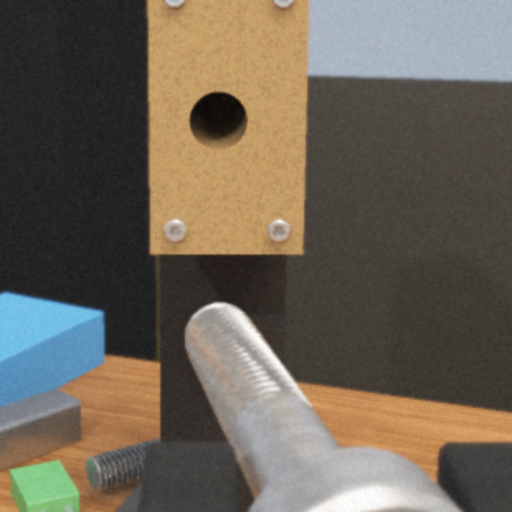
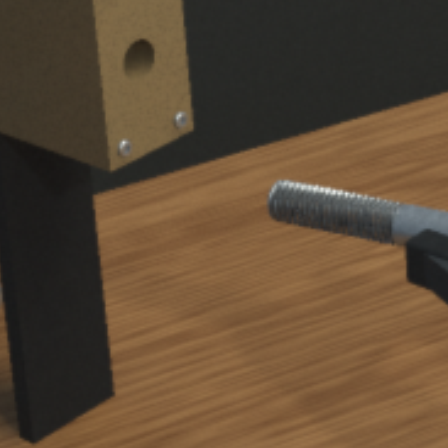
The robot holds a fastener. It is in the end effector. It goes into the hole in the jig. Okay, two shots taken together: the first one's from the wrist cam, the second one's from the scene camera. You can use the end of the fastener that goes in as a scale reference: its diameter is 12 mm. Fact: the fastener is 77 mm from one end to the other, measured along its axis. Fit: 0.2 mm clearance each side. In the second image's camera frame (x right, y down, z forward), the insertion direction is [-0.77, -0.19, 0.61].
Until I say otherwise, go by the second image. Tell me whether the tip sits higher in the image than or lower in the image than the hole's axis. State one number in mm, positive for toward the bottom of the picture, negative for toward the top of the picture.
25

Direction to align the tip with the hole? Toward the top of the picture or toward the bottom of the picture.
up

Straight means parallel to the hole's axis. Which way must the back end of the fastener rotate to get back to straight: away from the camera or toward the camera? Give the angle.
Toward the camera, 7.9°

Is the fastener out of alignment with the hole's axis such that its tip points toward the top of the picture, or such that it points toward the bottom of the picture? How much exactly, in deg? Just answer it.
6.6 degrees down

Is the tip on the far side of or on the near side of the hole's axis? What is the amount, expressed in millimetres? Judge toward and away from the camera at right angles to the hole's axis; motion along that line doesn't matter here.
16 mm to the far side
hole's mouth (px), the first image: [218, 120]
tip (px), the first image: [218, 335]
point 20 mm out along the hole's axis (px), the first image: [219, 133]
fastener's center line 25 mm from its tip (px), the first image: [251, 392]
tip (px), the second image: [277, 200]
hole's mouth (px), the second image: [138, 60]
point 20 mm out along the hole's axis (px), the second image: [188, 76]
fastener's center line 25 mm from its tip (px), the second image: [355, 215]
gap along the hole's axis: 51 mm
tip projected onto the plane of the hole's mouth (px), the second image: [147, 154]
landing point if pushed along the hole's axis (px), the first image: [215, 255]
